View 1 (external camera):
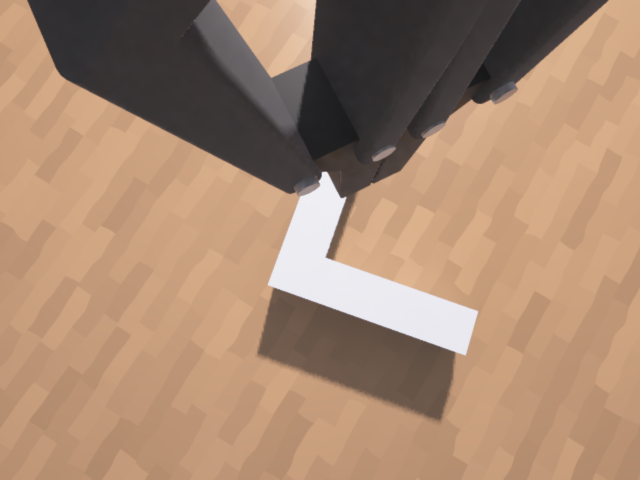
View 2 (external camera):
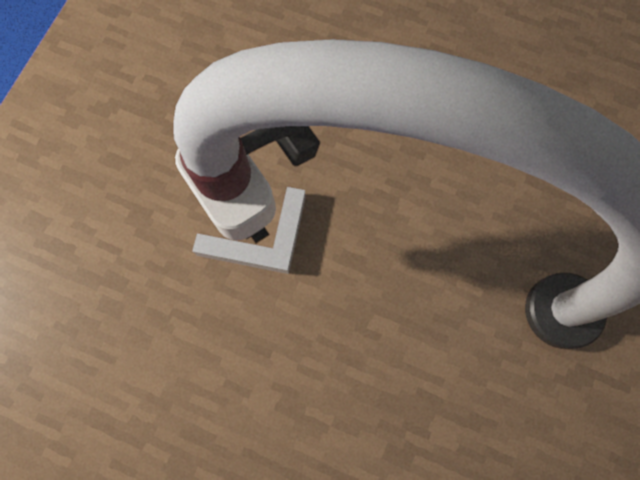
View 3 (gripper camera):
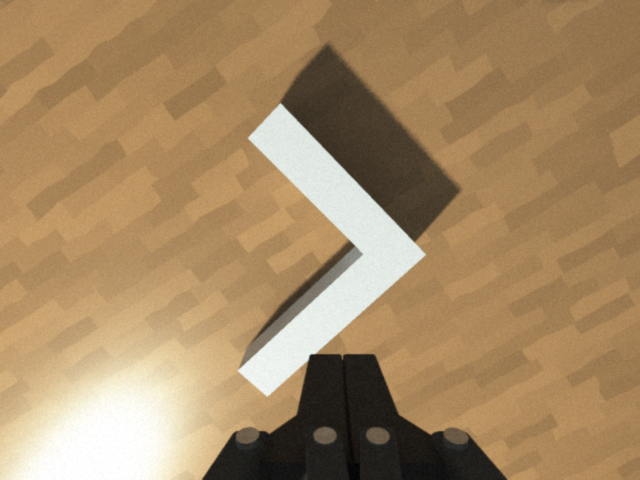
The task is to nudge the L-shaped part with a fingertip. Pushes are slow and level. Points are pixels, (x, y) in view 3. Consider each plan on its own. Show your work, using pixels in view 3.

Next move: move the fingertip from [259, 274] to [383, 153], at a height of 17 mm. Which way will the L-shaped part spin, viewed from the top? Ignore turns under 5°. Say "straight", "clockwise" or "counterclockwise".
Center of mass: [326, 256]
Looking along the push, its line passes 19 mm left of the center of mass.
Pushing on the left turns it clockwise.
Answer: clockwise

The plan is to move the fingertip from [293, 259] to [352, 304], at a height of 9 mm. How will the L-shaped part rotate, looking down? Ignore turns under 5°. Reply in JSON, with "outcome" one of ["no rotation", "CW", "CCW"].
Center of mass: [326, 256]
Looking along the push, its line passes 13 mm right of the center of mass.
Pushing on the right turns it counterclockwise.
Answer: {"outcome": "CCW"}

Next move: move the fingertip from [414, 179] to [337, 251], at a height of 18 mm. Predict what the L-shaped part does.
Center of mass: [326, 256]
Looking along the push, its line passes 1 mm left of the center of mass.
That leaves almost no lever to turn it.
Answer: It slides along with almost no turn.
